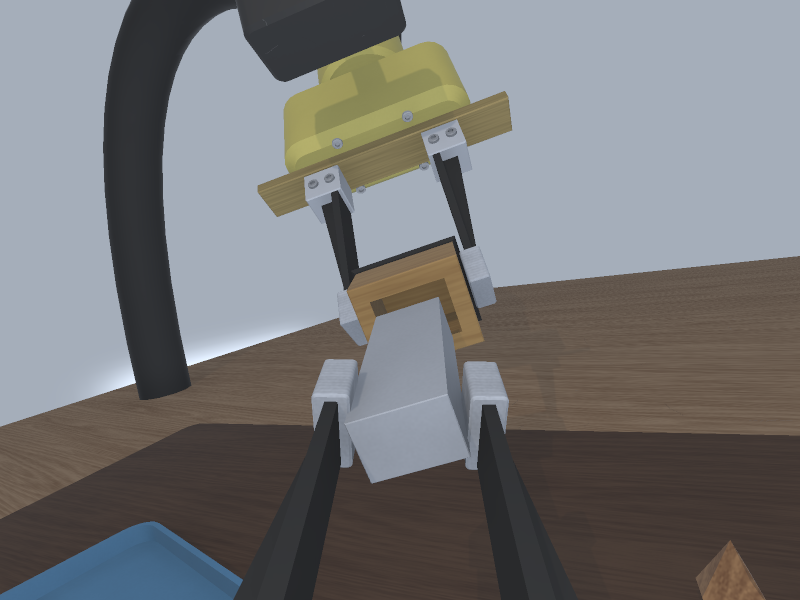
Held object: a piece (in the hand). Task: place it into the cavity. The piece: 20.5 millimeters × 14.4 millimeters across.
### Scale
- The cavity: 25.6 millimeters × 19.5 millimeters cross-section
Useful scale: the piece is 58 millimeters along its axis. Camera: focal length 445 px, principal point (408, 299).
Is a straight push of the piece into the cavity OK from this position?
Yes. It's lined up and straight, so push it straight in.
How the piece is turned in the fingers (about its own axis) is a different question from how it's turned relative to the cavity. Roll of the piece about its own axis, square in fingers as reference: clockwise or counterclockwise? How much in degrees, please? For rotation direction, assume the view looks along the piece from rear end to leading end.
20 deg counterclockwise
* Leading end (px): (414, 327)
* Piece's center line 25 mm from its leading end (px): (412, 362)
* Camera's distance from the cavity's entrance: 14.7 cm
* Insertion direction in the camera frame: [0.04, -0.31, 0.95]
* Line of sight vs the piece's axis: 22 deg
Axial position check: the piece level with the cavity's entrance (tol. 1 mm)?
No
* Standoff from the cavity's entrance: 7.5 mm
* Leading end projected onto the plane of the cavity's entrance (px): (415, 318)
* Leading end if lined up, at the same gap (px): (415, 325)
